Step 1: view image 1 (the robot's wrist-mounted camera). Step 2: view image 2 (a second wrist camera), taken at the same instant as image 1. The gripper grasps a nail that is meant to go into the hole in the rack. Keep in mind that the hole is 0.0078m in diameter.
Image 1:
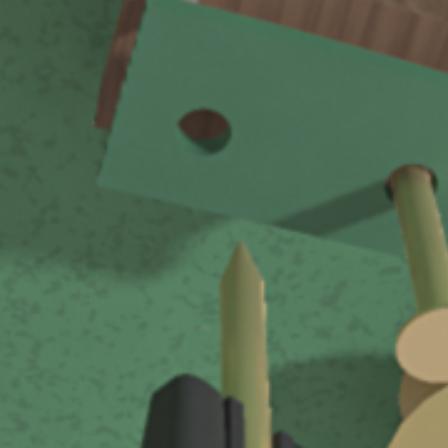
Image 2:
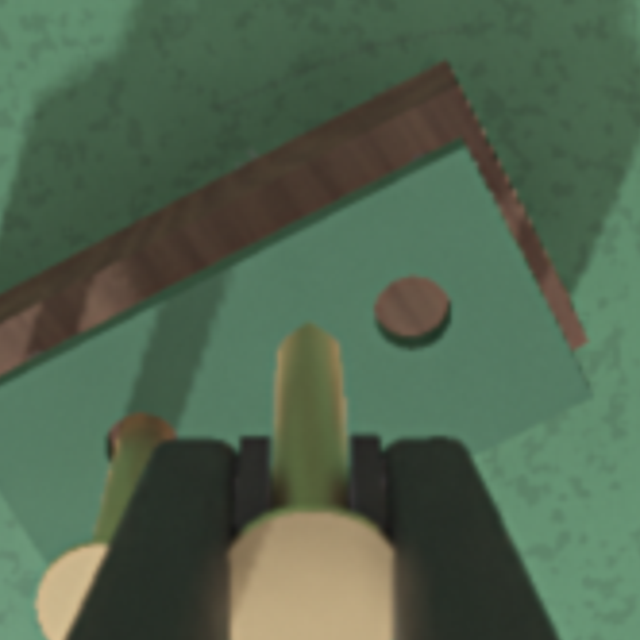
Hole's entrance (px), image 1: (203, 132)
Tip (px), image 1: (240, 243)
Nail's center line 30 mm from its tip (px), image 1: (244, 404)
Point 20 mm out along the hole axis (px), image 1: (201, 218)
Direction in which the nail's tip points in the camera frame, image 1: [0.00, -0.71, 0.70]
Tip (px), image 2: (309, 325)
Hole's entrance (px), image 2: (412, 313)
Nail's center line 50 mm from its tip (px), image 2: (311, 587)
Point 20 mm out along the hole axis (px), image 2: (425, 389)
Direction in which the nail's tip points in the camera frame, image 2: [0.02, -0.33, 0.94]
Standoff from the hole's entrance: 13 mm
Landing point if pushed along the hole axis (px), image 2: (308, 281)
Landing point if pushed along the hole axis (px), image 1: (238, 189)

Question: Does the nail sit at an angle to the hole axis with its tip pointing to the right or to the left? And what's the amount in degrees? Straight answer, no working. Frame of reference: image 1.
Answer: 0.0°

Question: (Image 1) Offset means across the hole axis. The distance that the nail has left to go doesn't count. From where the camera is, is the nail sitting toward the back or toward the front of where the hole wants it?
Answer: back

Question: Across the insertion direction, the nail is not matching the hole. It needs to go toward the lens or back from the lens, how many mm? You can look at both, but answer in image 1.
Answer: Toward the lens, 10 mm.

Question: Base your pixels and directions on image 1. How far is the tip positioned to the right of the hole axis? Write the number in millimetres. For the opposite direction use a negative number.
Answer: +5

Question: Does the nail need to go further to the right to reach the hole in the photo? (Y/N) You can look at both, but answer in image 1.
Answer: N
